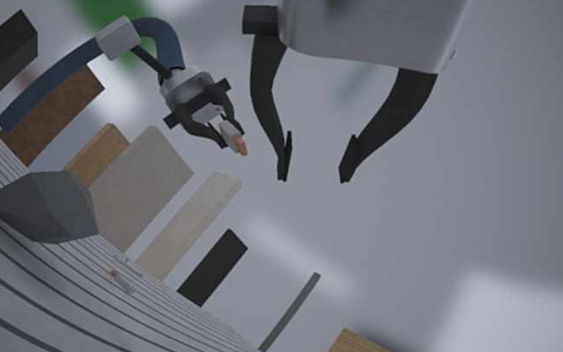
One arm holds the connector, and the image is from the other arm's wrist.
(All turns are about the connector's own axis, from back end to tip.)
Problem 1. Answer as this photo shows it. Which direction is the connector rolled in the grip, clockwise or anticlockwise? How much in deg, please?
clockwise, 13°
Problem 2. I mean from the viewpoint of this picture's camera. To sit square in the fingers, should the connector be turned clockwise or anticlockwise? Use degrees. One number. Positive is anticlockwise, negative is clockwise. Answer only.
13
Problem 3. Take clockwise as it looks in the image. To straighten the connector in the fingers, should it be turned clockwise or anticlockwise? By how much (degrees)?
anticlockwise, 13°
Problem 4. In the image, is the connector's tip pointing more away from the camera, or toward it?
toward
